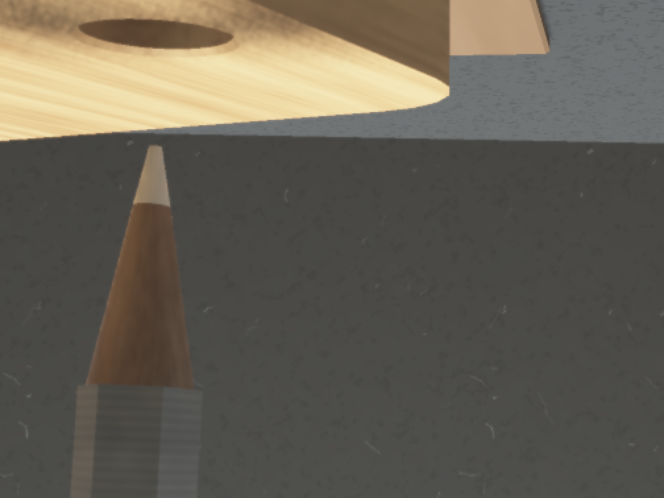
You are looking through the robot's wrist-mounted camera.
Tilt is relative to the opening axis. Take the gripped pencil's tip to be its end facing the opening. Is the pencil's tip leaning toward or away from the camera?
It's leaning away from the camera.

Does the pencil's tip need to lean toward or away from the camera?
It needs to lean toward the camera.

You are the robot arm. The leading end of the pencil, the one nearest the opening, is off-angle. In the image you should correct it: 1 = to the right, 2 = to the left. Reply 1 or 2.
2

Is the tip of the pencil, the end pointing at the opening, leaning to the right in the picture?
Yes

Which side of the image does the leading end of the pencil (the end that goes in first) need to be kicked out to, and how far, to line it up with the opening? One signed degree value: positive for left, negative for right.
3°
